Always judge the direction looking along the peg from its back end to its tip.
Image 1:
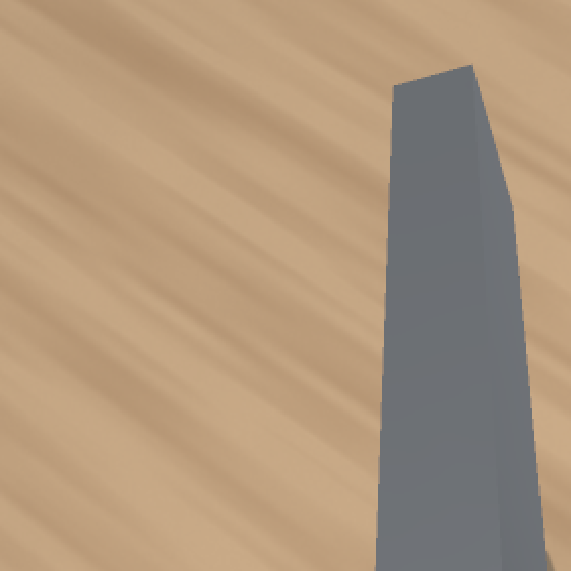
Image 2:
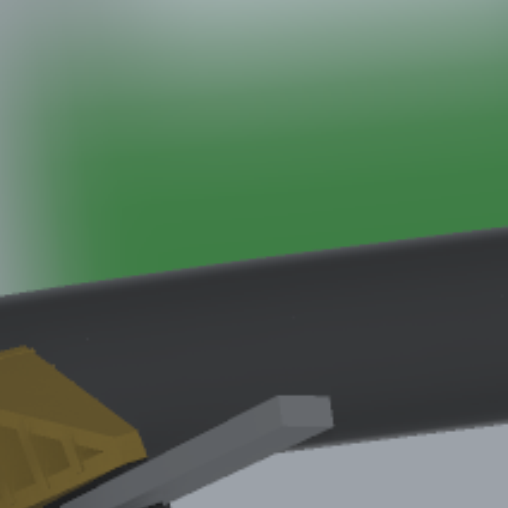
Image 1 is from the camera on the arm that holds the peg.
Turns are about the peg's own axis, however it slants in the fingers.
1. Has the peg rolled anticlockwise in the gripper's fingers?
Yes
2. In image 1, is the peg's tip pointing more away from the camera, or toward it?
Away
